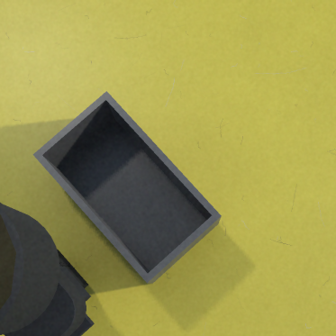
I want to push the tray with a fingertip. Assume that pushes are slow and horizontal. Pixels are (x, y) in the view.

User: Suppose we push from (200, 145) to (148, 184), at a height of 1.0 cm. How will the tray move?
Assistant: It slides along with almost no turn.
